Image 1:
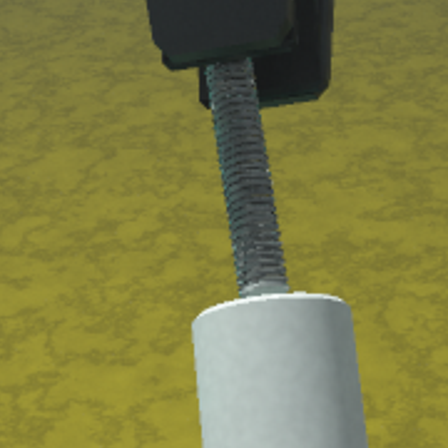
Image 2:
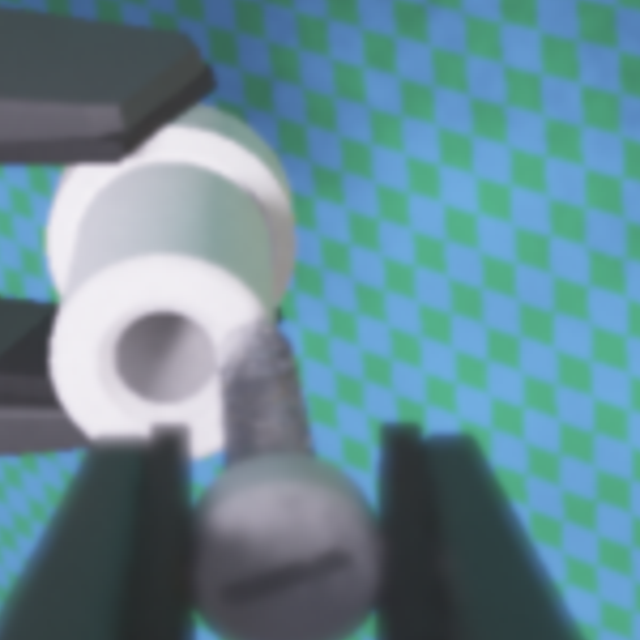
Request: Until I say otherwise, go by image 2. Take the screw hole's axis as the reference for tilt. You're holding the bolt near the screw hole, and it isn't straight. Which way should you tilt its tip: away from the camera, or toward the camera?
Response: toward

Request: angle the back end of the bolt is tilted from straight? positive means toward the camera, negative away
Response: +4°

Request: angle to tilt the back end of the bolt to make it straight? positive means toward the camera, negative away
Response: -4°

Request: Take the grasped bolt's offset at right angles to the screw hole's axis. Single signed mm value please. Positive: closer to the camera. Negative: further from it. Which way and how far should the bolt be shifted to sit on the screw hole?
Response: -1.6

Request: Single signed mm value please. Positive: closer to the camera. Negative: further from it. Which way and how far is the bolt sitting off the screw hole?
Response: 1.6

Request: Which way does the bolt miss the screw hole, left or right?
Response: right

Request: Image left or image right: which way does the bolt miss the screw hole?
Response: Image right

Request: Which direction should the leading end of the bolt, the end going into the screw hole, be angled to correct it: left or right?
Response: right

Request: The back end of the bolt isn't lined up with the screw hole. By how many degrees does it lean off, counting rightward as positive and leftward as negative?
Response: +2°
